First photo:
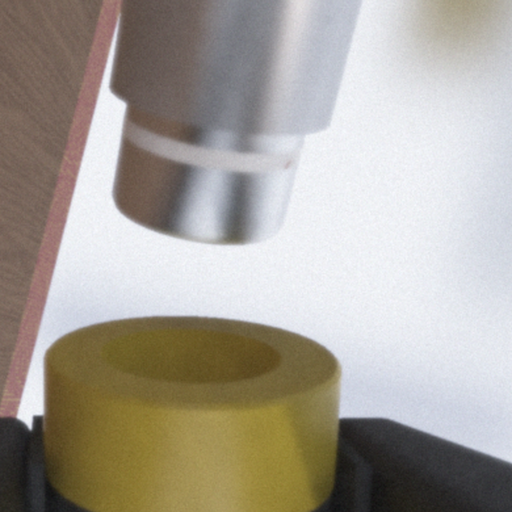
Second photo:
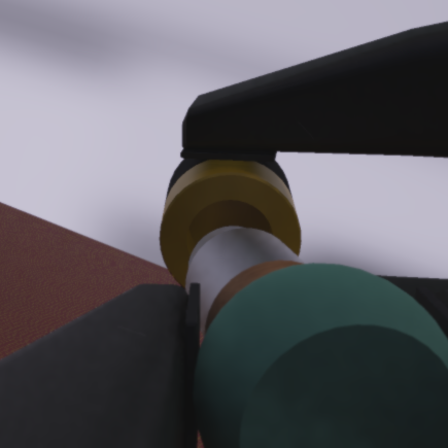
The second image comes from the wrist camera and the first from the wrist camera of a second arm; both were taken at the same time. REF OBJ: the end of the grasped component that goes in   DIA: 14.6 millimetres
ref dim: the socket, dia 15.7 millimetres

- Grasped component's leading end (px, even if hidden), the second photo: (230, 267)
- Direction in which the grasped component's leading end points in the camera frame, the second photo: [-0.10, -0.18, 0.98]
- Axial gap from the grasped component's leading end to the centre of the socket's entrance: 12.5 mm
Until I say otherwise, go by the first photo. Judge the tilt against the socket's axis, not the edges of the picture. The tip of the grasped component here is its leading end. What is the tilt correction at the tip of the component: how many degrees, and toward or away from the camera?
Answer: 9° toward the camera
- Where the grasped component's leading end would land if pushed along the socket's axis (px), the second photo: (229, 240)
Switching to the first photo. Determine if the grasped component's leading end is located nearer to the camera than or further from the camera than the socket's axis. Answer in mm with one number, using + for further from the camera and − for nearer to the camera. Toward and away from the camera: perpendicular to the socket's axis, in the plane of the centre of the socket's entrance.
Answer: 0.1
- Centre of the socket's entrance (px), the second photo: (229, 240)
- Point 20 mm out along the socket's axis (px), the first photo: (197, 123)
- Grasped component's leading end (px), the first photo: (195, 213)
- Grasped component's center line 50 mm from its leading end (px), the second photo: (322, 392)
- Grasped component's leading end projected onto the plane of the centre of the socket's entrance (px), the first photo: (190, 353)
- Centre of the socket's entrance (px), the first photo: (189, 353)
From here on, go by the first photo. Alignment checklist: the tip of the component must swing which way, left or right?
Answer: right
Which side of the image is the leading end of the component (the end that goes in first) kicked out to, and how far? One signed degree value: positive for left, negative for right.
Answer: 9°
